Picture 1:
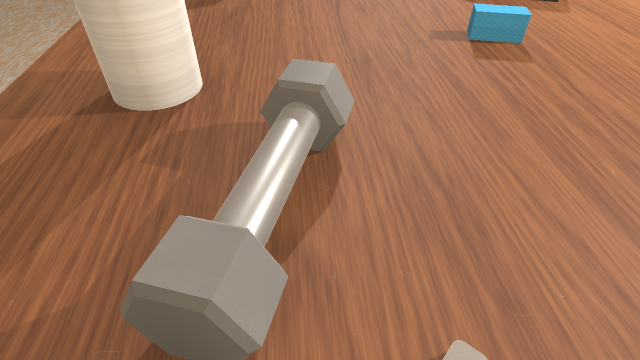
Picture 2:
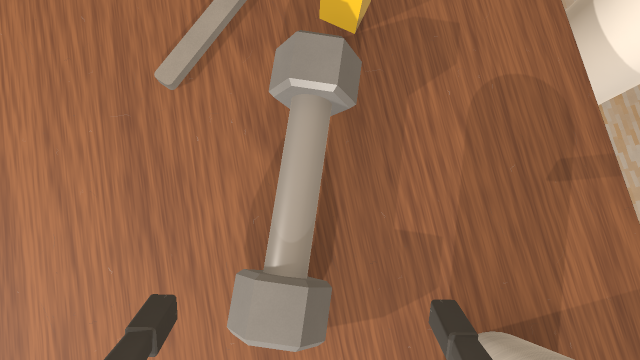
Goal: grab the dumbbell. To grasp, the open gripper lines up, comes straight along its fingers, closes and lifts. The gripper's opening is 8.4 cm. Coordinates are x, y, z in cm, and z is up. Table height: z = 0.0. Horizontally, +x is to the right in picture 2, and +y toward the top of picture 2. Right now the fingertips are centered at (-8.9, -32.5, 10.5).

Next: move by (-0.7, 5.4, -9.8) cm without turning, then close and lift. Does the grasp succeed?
Yes

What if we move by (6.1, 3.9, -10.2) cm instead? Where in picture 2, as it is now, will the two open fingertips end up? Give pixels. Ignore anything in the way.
(336, 218) and (472, 221)

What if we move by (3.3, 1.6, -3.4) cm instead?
(283, 257) and (478, 261)
